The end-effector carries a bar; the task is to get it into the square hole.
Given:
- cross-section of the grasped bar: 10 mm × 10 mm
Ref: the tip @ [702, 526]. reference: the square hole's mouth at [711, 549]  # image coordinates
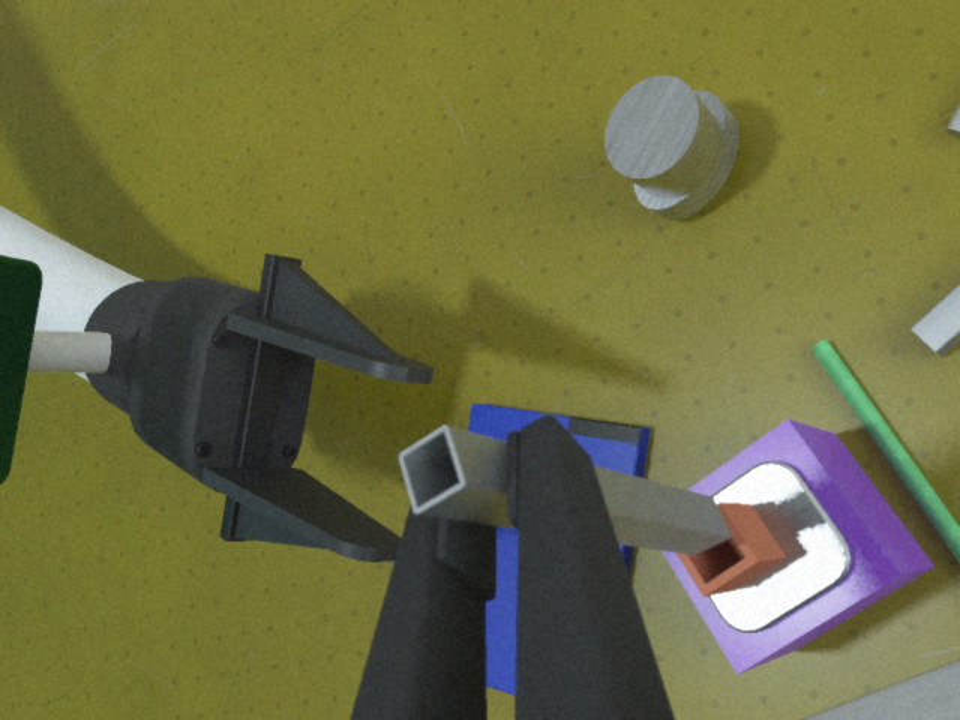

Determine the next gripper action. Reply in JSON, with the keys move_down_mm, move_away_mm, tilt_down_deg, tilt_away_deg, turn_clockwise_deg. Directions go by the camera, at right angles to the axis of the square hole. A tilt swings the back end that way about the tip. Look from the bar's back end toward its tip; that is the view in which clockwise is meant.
{"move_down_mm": 5.3, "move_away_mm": 2.7, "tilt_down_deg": 5, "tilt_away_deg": -3, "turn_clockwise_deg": -8}
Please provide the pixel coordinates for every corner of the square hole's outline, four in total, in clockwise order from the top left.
[678, 541], [717, 514], [745, 557], [705, 584]
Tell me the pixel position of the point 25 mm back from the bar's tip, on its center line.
[650, 515]
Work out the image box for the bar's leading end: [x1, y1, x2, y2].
[674, 495, 731, 556]
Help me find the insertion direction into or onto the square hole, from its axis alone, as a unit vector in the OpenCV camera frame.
[0.54, 0.14, 0.83]
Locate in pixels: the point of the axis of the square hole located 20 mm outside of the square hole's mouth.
[679, 551]
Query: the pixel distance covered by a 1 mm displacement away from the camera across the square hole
4.2
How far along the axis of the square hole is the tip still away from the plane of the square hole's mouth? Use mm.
11.6 mm
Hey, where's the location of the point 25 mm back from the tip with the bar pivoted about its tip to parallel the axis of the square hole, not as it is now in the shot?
[658, 526]
